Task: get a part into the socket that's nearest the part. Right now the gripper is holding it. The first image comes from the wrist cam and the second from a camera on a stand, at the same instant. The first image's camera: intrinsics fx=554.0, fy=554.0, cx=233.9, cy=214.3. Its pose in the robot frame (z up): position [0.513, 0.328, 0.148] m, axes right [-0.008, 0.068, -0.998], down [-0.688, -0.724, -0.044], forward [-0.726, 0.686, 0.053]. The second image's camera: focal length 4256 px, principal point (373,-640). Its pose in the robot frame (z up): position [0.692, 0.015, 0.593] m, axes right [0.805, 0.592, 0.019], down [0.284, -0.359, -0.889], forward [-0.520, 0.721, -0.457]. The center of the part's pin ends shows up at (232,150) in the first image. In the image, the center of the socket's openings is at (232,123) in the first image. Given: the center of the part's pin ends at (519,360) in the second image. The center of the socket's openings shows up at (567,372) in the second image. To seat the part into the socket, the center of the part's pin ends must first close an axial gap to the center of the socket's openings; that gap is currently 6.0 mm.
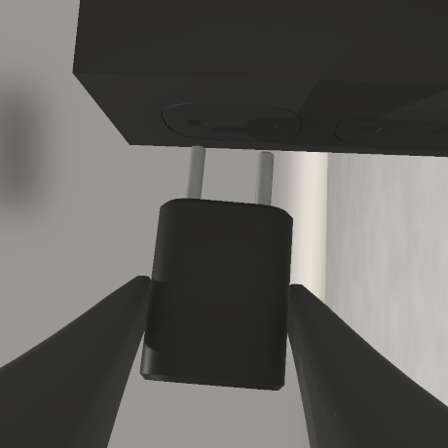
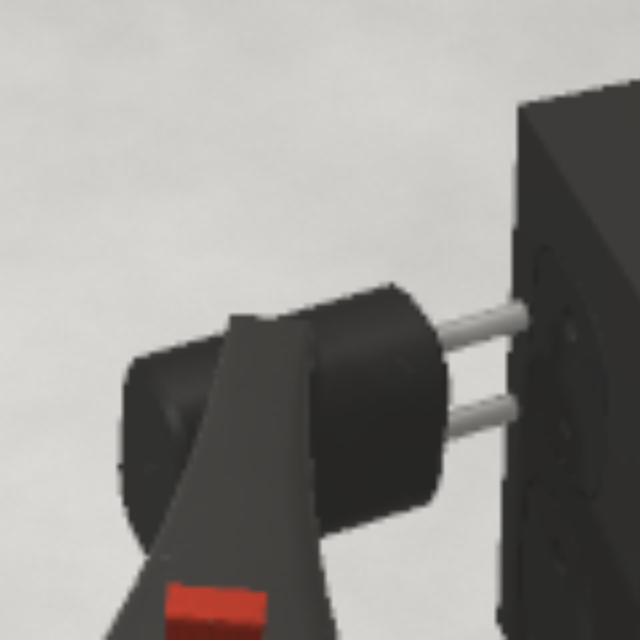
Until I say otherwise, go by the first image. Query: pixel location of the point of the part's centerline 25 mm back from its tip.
(224,237)
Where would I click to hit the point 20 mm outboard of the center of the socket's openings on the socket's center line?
(228,196)
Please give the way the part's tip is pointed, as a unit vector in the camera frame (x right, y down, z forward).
[0.08, -0.96, 0.28]
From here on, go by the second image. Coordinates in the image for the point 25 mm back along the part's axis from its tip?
(374,404)
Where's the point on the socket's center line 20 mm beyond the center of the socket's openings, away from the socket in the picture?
(445,400)
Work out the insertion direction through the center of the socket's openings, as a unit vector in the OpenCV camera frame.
[0.94, -0.14, 0.31]
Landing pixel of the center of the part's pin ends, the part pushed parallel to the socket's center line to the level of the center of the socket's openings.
(555,352)
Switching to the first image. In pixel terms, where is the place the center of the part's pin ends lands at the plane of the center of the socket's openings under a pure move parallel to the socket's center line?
(233,129)
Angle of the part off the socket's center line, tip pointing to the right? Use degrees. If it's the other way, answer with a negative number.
2
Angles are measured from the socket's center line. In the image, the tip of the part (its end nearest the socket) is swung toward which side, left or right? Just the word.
right
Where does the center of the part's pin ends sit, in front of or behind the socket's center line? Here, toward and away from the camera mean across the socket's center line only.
behind
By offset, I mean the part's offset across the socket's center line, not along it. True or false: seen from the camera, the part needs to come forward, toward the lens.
True
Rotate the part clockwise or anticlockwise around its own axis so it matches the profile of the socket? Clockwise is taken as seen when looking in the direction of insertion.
anticlockwise
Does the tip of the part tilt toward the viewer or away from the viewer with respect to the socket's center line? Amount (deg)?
7 degrees away
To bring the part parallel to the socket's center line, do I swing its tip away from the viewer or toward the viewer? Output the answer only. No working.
toward
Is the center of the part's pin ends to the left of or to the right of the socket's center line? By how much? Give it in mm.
0.4 mm right
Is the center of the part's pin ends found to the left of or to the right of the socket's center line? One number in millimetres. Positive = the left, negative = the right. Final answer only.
-0.4
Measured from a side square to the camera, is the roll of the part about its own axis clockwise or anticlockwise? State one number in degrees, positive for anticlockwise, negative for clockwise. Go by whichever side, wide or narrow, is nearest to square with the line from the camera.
0
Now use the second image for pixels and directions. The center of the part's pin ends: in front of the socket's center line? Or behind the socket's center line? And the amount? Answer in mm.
3.7 mm behind
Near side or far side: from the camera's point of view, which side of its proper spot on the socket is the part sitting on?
Far side
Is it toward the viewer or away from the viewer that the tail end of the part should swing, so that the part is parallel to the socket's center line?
away
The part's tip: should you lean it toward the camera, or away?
toward
